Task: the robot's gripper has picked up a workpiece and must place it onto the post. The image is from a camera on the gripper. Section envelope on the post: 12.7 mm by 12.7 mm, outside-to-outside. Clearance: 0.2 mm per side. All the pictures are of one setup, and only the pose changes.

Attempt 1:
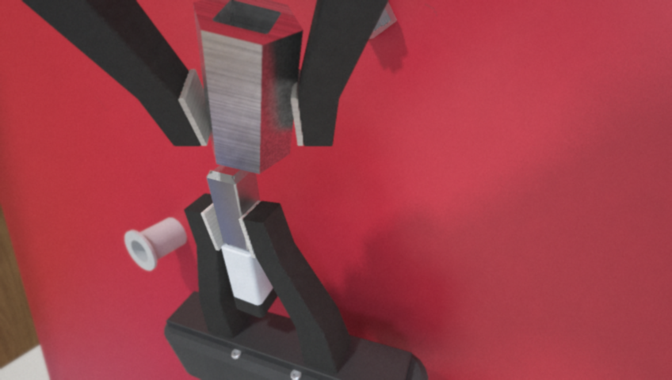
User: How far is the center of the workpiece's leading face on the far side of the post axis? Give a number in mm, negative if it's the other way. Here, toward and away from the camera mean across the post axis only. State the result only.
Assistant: -6.9

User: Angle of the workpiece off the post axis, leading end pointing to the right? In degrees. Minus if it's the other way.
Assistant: -5

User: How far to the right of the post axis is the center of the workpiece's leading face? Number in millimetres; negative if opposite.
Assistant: 7.7
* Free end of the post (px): [230, 167]

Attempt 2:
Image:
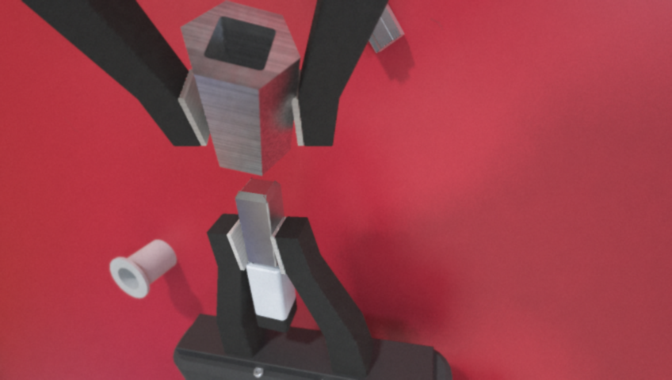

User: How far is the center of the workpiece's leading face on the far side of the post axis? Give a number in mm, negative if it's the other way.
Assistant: 1.5

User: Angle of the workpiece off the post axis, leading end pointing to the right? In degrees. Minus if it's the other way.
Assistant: -2

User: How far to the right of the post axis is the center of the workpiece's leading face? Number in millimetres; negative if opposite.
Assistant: -0.1
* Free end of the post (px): [257, 186]

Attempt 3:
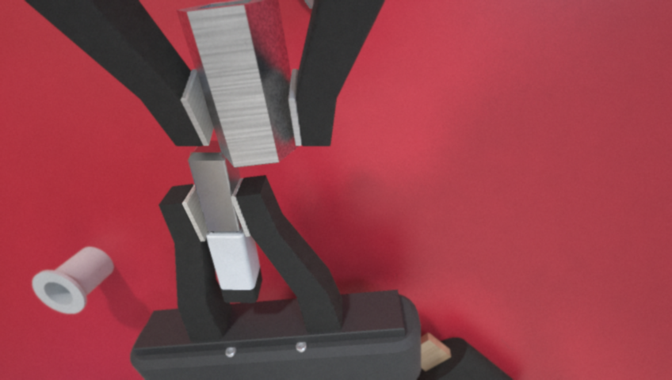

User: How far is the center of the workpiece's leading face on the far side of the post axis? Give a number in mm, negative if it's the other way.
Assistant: -11.4

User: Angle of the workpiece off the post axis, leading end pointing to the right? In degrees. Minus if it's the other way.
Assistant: 5

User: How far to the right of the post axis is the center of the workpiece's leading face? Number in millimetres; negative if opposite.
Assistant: 16.3
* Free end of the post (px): [210, 146]

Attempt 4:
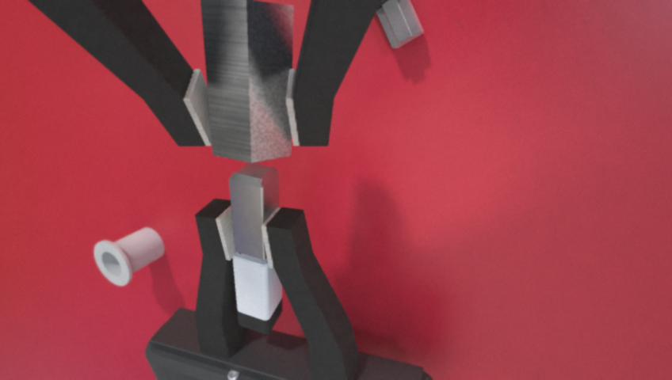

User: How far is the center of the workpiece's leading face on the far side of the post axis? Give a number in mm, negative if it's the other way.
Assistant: -0.1

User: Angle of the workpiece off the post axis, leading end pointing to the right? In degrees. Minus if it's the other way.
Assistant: -1

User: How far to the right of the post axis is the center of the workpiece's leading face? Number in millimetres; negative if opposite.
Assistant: 0.0
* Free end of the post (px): [254, 169]
